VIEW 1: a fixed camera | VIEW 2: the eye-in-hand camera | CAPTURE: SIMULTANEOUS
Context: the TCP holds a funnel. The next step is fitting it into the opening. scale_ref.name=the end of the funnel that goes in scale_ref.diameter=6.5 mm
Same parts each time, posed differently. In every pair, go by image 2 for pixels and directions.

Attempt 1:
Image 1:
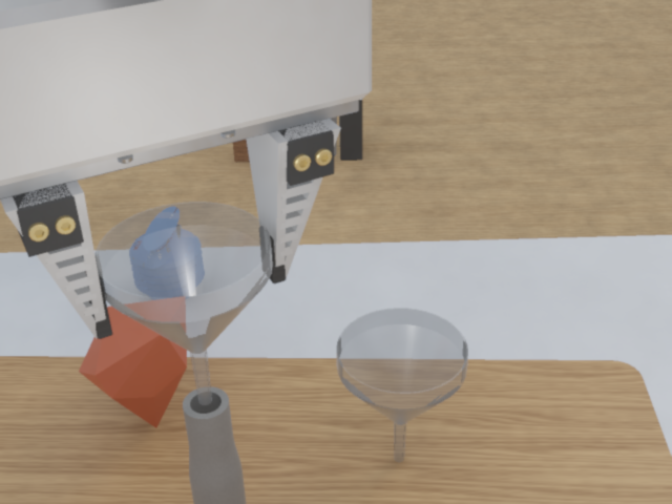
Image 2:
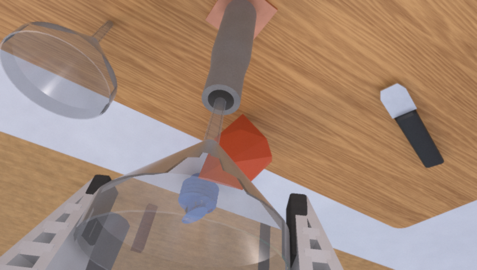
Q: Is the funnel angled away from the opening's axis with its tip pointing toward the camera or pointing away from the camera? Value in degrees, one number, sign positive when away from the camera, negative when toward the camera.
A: 0
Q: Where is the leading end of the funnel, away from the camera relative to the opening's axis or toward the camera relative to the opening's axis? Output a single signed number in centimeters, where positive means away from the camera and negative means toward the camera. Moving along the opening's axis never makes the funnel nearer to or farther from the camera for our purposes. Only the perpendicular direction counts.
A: 0.00
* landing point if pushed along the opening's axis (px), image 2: (220, 100)
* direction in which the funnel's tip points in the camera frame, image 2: [0.10, -0.72, 0.69]

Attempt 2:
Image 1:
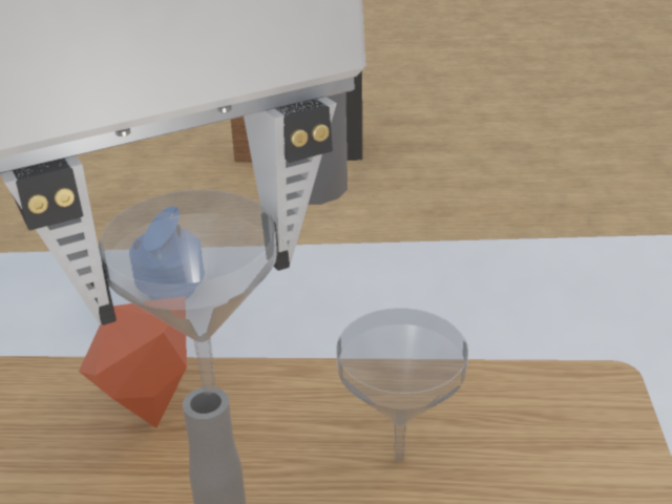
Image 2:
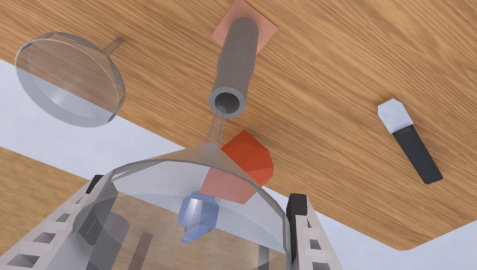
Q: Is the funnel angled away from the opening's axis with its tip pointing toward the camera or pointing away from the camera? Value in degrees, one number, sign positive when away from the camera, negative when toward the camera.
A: 0
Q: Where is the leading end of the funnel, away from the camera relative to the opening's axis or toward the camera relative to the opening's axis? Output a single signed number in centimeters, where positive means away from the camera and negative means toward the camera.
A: 0.12
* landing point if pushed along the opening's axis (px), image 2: (222, 104)
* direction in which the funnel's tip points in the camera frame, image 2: [0.10, -0.64, 0.76]

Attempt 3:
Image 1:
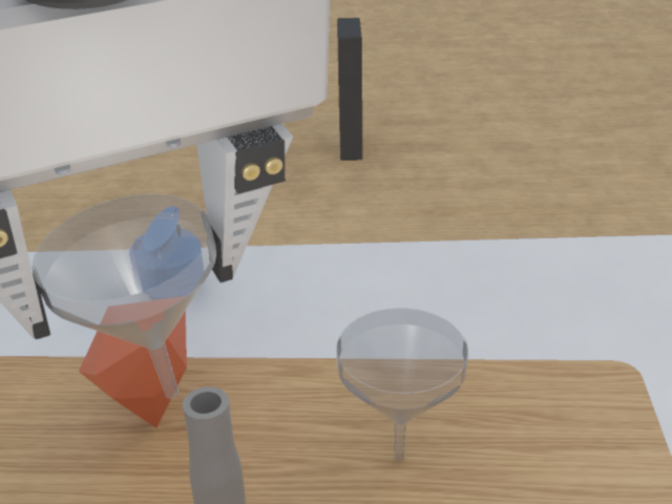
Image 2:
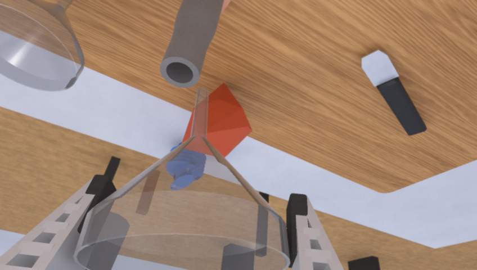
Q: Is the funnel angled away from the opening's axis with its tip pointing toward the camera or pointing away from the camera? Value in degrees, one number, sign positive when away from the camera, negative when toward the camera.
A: 2
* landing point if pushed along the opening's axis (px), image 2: (205, 80)
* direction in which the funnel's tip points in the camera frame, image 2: [-0.01, -0.80, 0.60]

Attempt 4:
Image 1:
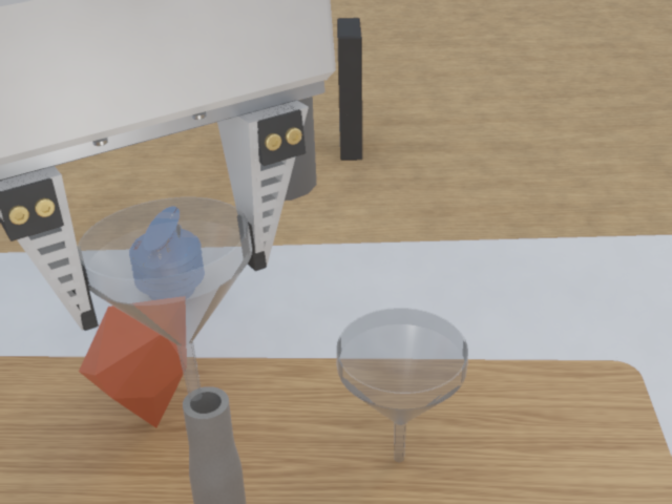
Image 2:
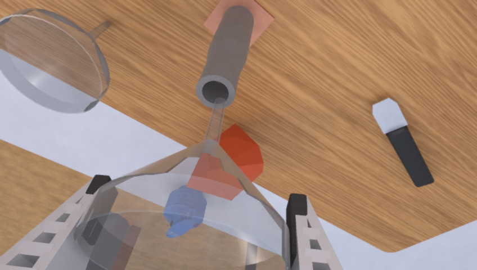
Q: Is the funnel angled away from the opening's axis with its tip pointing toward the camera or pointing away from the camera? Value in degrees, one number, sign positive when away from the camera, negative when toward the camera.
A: -5
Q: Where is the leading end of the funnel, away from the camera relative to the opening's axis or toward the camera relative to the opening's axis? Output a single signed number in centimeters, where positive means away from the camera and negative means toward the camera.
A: 0.33
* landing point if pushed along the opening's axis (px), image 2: (220, 100)
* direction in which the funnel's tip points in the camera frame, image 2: [0.10, -0.72, 0.69]

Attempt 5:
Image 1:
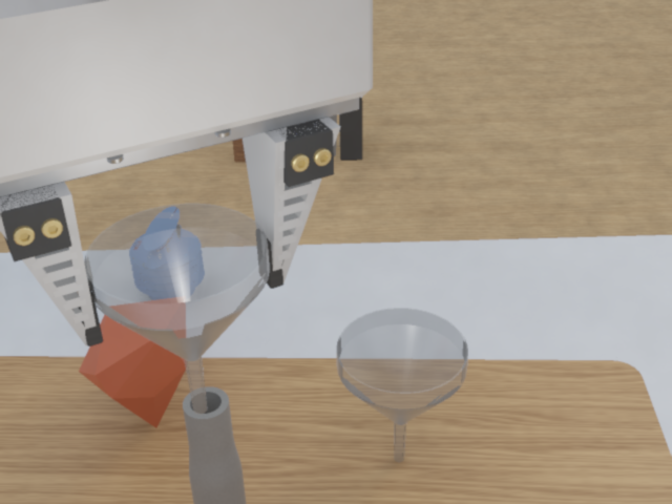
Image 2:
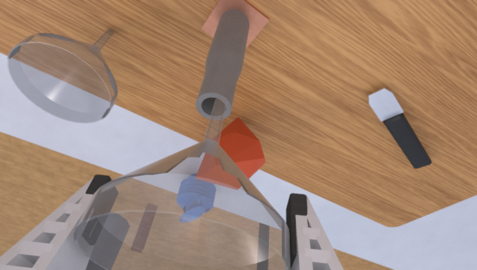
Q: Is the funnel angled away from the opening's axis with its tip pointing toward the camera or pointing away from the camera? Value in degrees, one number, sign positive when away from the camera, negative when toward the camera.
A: 0
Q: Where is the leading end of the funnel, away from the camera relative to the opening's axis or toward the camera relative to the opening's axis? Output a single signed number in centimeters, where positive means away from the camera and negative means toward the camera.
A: -1.04
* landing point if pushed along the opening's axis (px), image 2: (222, 93)
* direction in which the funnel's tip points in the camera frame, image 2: [0.10, -0.72, 0.69]
